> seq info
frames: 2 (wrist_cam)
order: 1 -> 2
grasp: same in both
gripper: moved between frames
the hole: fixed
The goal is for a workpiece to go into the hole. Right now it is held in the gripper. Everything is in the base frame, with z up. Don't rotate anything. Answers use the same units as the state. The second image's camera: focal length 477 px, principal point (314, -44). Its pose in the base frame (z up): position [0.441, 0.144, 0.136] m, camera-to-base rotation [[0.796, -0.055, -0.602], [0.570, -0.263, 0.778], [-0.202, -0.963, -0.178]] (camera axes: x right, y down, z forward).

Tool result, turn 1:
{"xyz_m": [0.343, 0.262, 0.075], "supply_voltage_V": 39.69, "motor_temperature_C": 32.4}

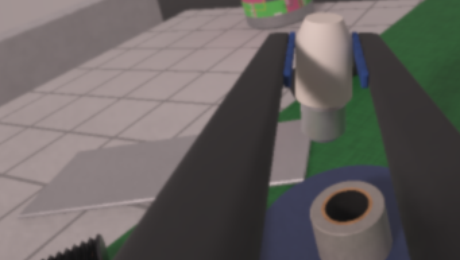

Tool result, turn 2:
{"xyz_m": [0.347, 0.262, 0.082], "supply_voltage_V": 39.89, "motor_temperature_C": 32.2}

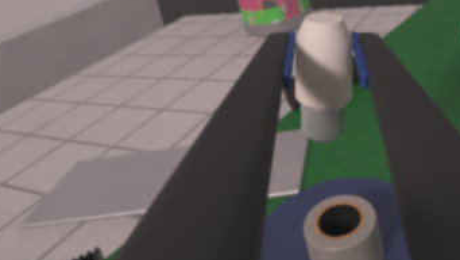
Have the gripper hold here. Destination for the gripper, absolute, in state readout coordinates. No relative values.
[0.347, 0.262, 0.082]

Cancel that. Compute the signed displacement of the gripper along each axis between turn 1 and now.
[0.004, 0.000, 0.007]

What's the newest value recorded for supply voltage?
39.89 V
